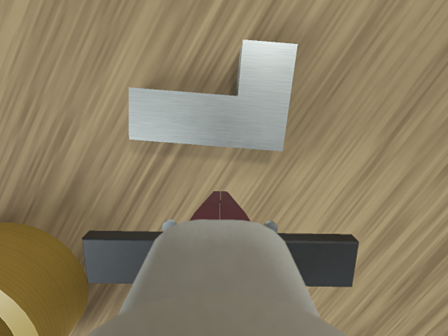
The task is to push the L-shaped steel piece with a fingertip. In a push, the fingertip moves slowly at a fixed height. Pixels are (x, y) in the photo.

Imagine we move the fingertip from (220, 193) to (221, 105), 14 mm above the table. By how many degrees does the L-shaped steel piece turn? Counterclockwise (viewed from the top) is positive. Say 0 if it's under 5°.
0
